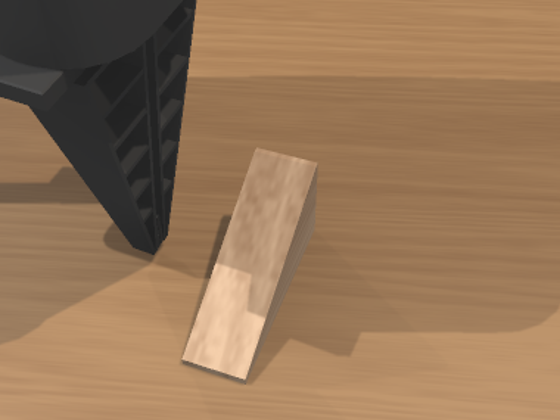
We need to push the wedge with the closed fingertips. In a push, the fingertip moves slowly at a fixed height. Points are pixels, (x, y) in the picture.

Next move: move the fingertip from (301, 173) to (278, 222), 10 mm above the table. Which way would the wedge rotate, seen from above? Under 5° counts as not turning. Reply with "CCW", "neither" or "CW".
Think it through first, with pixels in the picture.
In the picture, it goes mostly down.
The center of mass is at (262, 250).
The push's line passes through the center of mass.
Pushing down, through the center of mass, slides it with almost no turn.
Answer: neither
